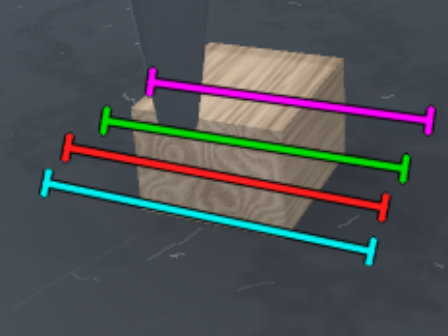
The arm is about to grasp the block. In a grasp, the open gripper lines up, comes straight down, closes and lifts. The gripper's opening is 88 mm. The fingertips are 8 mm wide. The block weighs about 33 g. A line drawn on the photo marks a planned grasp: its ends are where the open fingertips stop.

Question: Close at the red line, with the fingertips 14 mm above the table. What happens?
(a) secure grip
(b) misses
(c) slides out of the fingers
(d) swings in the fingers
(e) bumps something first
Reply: a
